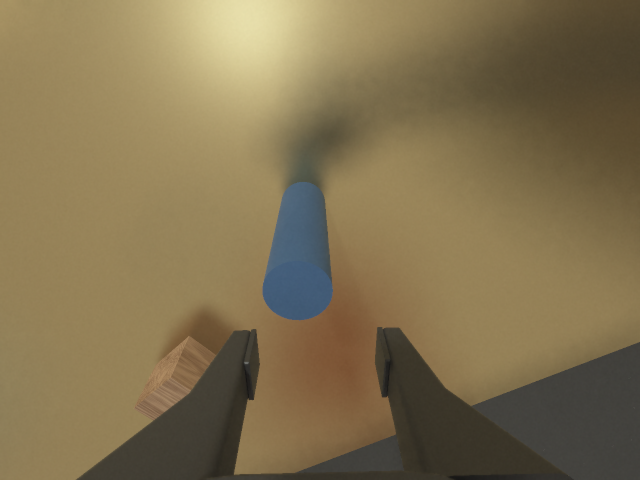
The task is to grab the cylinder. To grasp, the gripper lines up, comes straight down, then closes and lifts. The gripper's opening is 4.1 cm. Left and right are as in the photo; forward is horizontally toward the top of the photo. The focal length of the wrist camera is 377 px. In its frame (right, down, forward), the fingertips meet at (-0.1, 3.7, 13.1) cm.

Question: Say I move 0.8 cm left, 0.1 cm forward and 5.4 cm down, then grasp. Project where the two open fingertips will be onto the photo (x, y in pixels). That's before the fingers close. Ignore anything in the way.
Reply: (256, 268) and (343, 266)

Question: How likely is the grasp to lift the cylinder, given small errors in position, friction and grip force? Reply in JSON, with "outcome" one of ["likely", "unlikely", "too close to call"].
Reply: {"outcome": "likely"}

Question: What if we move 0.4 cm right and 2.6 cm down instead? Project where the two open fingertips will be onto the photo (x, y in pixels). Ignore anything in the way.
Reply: (276, 303) and (375, 301)

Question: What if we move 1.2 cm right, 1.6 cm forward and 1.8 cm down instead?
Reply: (294, 280) and (403, 278)

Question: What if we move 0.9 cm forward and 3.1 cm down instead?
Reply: (266, 277) and (365, 275)

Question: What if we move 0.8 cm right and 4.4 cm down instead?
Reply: (288, 279) and (378, 277)

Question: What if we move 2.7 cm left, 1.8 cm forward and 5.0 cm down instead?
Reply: (210, 238) and (302, 237)

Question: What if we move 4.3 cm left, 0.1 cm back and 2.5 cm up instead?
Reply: (97, 411) and (239, 408)

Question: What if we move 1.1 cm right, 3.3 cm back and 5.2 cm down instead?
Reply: (296, 327) and (377, 325)

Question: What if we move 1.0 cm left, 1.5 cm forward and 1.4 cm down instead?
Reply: (232, 287) and (344, 285)
